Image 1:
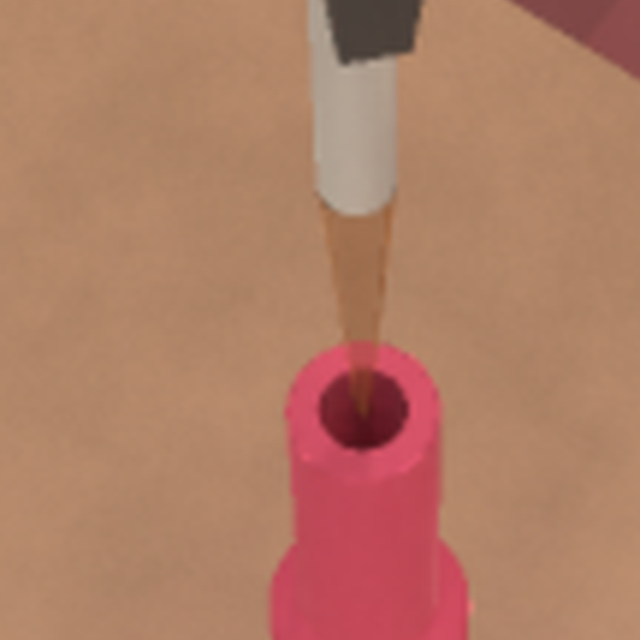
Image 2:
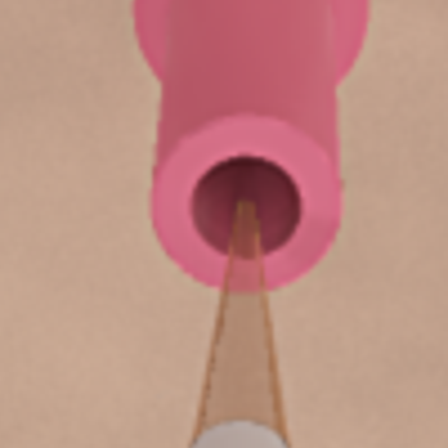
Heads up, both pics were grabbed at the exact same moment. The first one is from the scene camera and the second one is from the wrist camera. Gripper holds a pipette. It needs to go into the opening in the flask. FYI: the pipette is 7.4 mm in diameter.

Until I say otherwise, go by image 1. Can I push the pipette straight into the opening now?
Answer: Yes. It's lined up and straight, so guide it straight in.

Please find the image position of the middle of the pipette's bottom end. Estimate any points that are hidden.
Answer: (363, 408)

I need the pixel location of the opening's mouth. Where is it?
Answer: (363, 409)

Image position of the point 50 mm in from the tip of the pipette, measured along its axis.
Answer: (356, 164)

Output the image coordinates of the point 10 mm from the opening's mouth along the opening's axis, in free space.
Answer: (362, 365)

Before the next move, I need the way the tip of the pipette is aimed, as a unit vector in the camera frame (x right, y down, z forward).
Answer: [0.02, 0.45, 0.89]

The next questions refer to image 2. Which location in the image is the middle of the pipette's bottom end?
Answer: (246, 208)

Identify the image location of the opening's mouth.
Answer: (246, 207)

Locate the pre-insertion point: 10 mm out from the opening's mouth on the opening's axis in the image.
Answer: (245, 254)

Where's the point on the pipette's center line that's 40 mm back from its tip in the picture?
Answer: (240, 422)

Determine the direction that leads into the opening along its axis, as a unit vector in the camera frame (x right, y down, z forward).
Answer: [0.04, -0.48, 0.88]

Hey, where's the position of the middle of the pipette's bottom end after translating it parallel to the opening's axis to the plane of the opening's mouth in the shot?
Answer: (246, 207)

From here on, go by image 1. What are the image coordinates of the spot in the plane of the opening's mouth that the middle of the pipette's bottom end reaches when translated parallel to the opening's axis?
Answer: (363, 409)

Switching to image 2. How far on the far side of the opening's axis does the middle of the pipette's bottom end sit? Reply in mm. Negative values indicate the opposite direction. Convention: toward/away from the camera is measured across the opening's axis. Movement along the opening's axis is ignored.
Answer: 0.0
